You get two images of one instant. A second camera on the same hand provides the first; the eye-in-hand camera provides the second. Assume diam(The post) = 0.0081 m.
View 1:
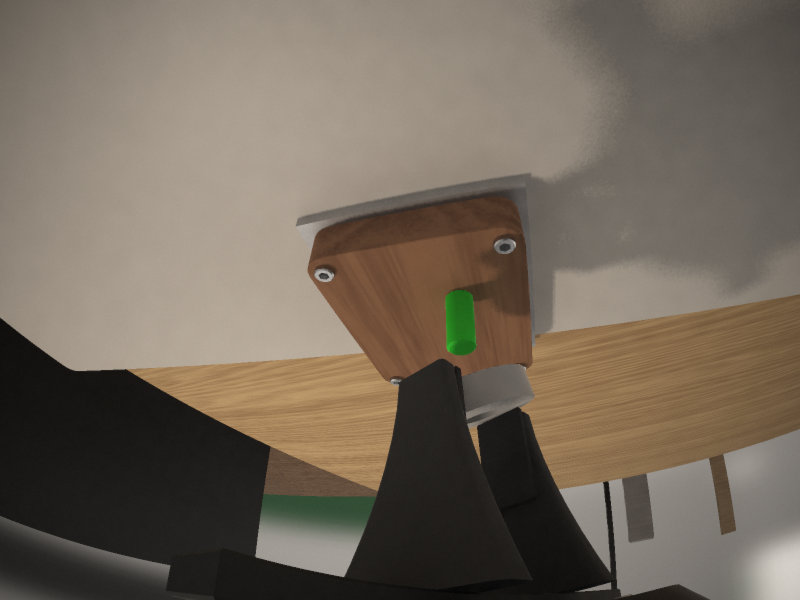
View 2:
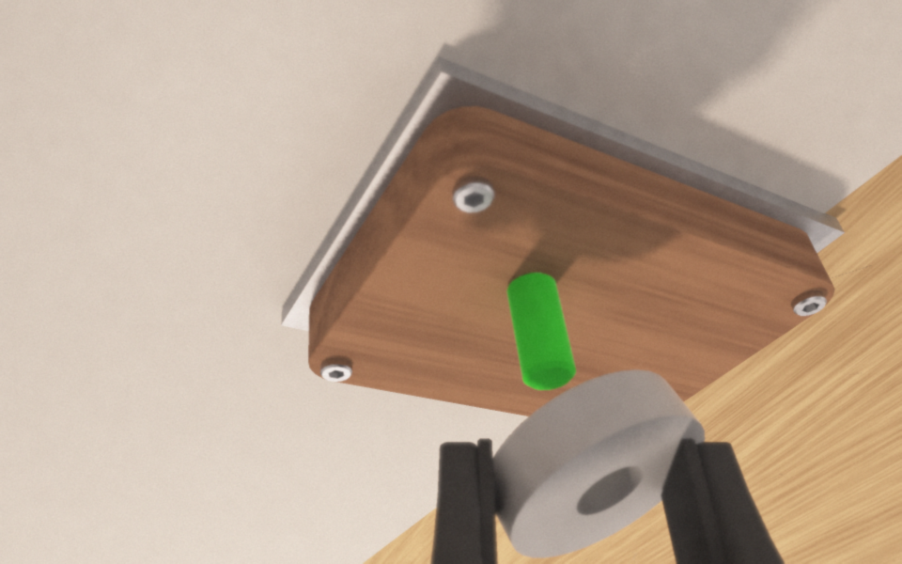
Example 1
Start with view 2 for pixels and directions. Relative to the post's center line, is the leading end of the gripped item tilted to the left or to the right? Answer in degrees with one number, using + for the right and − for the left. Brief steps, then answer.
Leading end at x=578, y=443
10 mm back along its center line: x=617, y=502
If it were straight, that would be at x=593, y=512
The difference has a component of 25.5 px to the right
At about 7.63 px/mm, that's 25.5 / 7.63 = 3.3 mm
Its tail end leans asin(3.3 / 10) = 19° that way, so its leading end points to the left
Answer: -19

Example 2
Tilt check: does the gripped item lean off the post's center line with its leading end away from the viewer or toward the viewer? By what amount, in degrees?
Away, 3 degrees

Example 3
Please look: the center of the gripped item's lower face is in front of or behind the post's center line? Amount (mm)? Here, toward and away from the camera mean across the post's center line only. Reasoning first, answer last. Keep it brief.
View 2: leading end at x=578, y=443, post at x=550, y=379
View 1: leading end at x=470, y=388, post at x=461, y=349
Let g be the gap along the axis, d the offset away from view 2's camera, and s the offset to the right in view 2
s ≈ 2.1 mm
In view 2 it looks 9.5 mm out along the axis: 0.88 g + 0.48 d = 9.5
In view 1 it looks 1.8 mm across the axis (right is positive): -0.65 d + 0.76 s = 1.8
Solving: g = 11.0 mm, d = -0.3 mm
Answer: In front, 0.3 mm
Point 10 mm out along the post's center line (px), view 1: x=462, y=383
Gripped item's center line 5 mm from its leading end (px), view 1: x=476, y=405
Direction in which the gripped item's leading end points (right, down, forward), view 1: [-0.27, -0.85, 0.45]
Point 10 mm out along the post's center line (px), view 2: x=562, y=440
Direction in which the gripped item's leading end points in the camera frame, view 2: [-0.41, -0.64, 0.65]
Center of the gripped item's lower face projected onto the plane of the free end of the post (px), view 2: x=563, y=375
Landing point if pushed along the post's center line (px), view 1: x=468, y=351

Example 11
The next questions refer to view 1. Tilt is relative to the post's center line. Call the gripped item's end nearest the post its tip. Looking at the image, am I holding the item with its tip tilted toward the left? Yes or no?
Yes

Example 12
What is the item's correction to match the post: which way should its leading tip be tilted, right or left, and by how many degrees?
Right, 17 degrees
